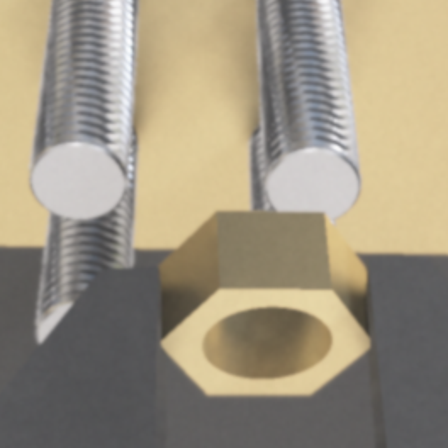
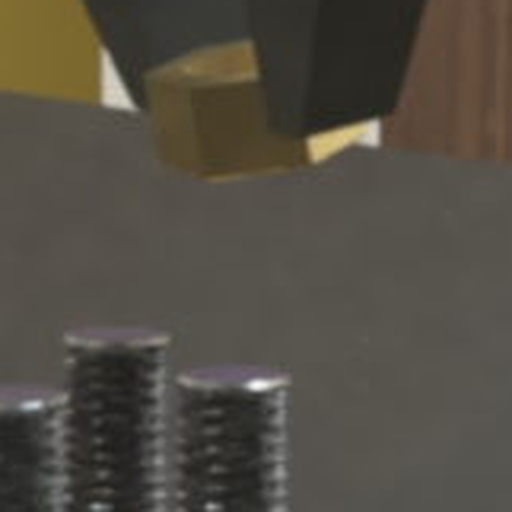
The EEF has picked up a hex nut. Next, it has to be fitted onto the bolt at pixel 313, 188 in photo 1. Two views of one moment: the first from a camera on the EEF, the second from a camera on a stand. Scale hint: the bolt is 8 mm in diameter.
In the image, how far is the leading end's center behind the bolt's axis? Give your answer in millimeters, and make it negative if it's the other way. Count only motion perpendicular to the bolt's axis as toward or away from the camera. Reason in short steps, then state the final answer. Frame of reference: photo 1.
Photo 1: leading end at (262, 264), bolt at (313, 188)
Photo 2: leading end at (264, 152), bolt at (232, 374)
Let g be the gap along the axis, d the offset away from photo 1's camera, and s the offset to the right in photo 1
s ≈ -4.1 mm
In photo 1 it looks 5.1 mm out along the axis: 0.61 g + 0.79 d + 0.02 s = 5.1
In photo 2 it looks 15.7 mm out along the axis: 0.98 g - 0.1 d - 0.15 s = 15.7
Solving: g = 14.9 mm, d = -4.9 mm
=> -4.9

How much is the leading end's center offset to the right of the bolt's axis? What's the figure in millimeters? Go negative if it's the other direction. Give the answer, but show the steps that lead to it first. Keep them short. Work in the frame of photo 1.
Leading end at (262, 264), bolt at (313, 188)
Gap along the axis ≈ 14.8 mm
Pushed straight on, it lands at (257, 140)
Its miss has a component of 52.6 px to the left
Scale that way ≈ 12.73 px/mm
Offset = 52.6 / 12.73 = 4.1 mm
=> -4.1

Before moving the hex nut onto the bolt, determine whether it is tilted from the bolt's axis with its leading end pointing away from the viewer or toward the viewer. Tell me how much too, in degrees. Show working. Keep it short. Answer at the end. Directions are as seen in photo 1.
Leading end at (262, 264)
10 mm back along its center line: (269, 383)
If it were straight, that would be at (266, 361)
The difference has a component of 25.0 px away from the viewer
At about 10.82 px/mm, that's 25.0 / 10.82 = 2.3 mm
Its back end leans asin(2.3 / 10) = 13° that way, so its leading end points toward the viewer
=> toward, 13°
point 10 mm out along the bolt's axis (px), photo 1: (319, 270)
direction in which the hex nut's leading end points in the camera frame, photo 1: [-0.07, -0.78, 0.62]
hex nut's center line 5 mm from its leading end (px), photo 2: (253, 84)
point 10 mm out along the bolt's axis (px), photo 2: (236, 230)
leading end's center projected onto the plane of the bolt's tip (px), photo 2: (260, 359)

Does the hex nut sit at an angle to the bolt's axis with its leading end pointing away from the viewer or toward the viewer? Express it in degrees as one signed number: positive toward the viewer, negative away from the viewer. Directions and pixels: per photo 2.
-8

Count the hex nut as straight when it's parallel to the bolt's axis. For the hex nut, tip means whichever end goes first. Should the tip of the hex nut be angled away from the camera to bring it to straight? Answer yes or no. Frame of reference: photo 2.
no
